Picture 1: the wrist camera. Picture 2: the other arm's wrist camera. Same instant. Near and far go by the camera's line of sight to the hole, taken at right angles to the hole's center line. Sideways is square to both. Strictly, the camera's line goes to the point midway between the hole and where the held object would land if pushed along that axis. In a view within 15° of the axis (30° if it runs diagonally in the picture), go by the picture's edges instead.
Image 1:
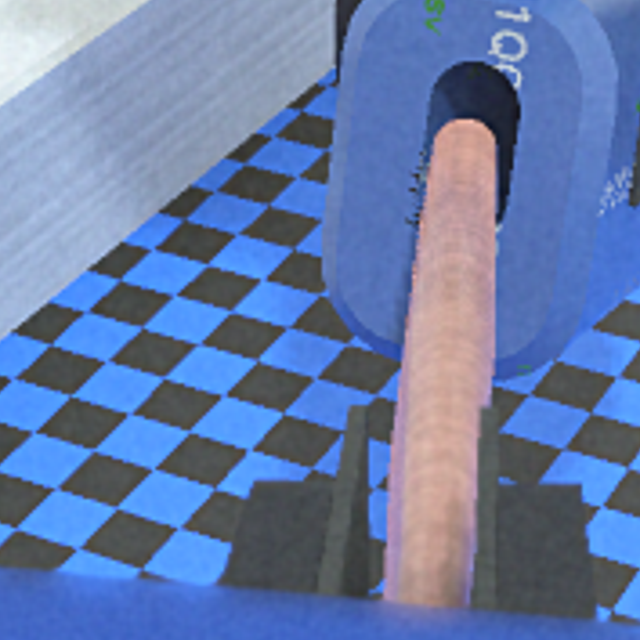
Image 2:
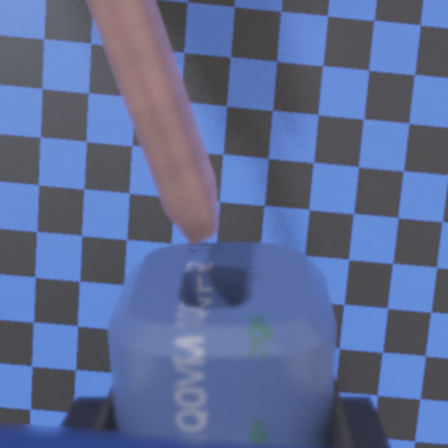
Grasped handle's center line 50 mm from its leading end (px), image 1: (443, 385)
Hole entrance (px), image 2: (215, 286)
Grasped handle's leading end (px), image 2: (204, 232)
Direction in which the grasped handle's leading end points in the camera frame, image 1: [0.03, -0.42, 0.91]
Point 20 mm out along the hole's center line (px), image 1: (378, 200)

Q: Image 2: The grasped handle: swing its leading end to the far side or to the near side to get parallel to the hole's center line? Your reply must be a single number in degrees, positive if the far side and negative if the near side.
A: +1
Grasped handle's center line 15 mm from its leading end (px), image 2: (150, 80)

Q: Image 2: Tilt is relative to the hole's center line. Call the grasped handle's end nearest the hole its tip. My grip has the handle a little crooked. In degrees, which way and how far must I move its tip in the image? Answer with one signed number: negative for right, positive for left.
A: 18°

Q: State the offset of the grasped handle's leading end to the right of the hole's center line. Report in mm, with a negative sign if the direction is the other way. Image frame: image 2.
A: -1.1

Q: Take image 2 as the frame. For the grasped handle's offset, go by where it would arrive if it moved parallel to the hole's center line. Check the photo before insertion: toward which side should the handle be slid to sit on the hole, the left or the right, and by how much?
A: The right, 1.1 mm
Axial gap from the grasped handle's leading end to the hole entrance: 5.3 mm
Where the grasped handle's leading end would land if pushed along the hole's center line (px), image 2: (205, 282)
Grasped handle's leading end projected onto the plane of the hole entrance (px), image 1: (480, 170)
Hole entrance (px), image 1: (468, 152)

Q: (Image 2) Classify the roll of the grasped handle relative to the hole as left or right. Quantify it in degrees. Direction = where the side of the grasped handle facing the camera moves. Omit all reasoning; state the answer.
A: Left, 2°
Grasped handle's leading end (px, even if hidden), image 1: (458, 182)

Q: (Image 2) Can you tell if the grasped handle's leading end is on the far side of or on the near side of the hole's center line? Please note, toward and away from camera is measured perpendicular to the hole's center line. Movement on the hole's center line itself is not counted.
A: Far side

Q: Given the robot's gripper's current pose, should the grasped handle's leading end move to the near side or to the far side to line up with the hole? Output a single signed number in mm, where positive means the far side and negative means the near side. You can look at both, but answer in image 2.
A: -1.3
